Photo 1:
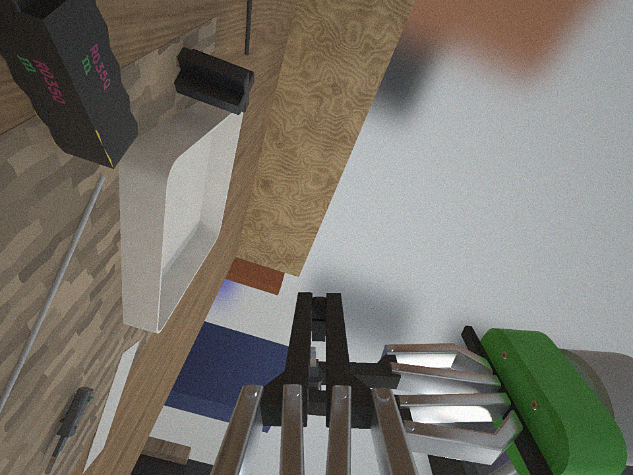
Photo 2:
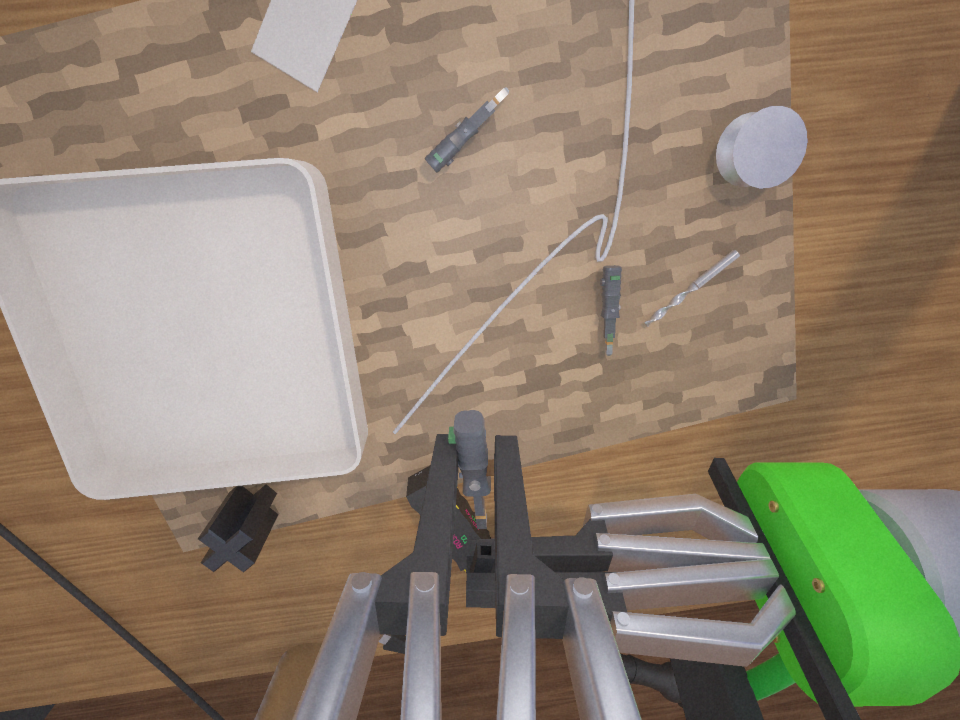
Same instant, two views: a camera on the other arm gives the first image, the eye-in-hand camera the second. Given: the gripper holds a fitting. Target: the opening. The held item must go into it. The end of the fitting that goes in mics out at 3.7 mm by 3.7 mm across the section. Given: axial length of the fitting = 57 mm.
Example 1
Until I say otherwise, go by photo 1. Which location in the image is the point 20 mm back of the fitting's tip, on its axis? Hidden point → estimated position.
(312, 369)
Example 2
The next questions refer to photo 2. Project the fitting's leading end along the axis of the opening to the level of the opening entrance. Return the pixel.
(478, 542)
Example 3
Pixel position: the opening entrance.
(486, 550)
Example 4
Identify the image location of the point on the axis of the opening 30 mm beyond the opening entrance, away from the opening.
(499, 503)
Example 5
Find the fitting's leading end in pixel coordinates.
(482, 526)
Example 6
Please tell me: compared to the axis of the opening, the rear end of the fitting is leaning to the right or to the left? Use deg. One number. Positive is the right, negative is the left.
-13
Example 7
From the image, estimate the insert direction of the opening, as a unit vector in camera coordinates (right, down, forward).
[-0.15, 0.78, 0.61]
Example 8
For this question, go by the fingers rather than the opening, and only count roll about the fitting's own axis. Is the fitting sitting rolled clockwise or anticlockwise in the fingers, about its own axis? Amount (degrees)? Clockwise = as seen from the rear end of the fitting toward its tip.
Can't tell exactly from this view: probably between 17° clockwise and 11° anticlockwise. I'd look again from closer, or from another side.
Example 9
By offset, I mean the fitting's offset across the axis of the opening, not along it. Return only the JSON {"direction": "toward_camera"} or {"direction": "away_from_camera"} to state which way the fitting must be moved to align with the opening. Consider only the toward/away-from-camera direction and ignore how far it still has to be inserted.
{"direction": "toward_camera"}
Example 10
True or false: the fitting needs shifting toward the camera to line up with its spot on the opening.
True
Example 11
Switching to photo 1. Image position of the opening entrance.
(318, 336)
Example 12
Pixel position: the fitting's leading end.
(312, 348)
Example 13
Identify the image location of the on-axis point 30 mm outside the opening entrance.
(318, 379)
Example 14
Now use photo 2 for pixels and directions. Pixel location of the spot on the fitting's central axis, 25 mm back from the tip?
(476, 485)
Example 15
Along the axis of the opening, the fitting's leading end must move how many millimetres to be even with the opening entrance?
11 mm
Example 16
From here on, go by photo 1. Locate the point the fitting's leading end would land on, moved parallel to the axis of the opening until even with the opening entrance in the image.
(312, 333)
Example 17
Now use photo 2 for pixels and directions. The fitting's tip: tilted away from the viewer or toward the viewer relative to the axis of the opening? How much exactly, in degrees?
3° away
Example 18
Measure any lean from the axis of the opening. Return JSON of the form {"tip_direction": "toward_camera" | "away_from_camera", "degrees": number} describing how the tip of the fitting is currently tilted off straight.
{"tip_direction": "away_from_camera", "degrees": 3}
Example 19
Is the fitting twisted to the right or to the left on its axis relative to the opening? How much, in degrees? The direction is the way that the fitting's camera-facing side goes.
Can't tell exactly from this view: somewhere between 12° left and 16° right. A closer look or another angle would help.
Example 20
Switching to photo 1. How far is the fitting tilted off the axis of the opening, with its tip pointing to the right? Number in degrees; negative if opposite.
0
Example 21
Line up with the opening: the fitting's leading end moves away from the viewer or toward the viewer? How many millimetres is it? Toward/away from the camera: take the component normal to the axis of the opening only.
3 mm toward
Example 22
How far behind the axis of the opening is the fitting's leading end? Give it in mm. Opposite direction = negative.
3
